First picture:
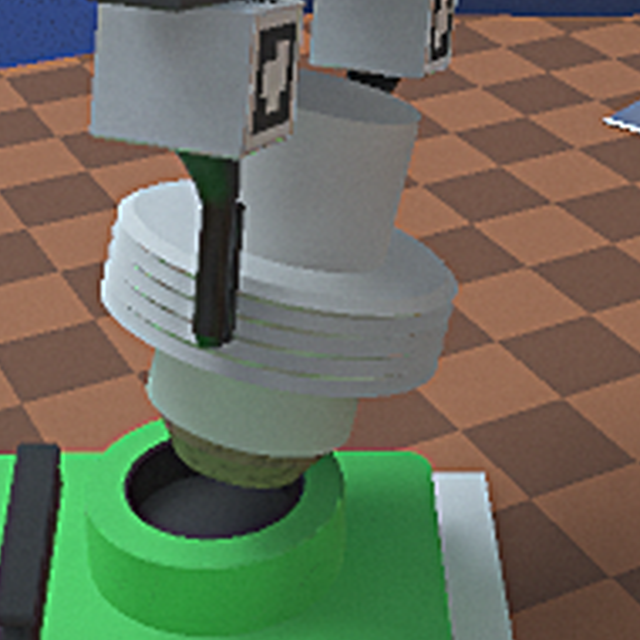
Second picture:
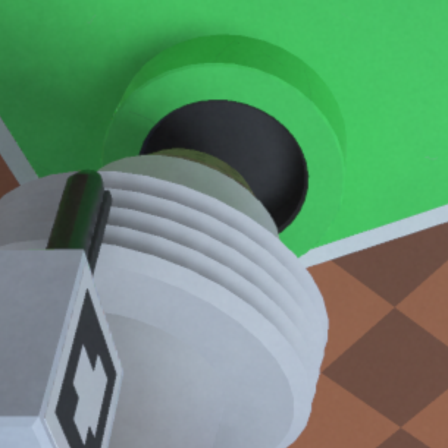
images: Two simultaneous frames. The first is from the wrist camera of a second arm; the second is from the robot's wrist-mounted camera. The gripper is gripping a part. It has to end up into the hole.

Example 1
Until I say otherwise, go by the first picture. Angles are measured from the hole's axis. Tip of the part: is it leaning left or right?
Left.
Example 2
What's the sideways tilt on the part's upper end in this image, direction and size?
Right, 14°
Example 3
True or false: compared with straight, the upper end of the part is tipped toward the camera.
False
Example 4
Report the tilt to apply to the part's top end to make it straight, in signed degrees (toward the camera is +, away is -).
+10°
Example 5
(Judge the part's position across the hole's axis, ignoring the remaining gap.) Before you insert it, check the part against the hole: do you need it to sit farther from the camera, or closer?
Farther
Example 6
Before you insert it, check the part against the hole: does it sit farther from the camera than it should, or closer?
Closer
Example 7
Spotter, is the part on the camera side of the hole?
Yes
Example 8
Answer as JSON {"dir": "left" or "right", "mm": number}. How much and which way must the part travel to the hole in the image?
{"dir": "left", "mm": 3.4}
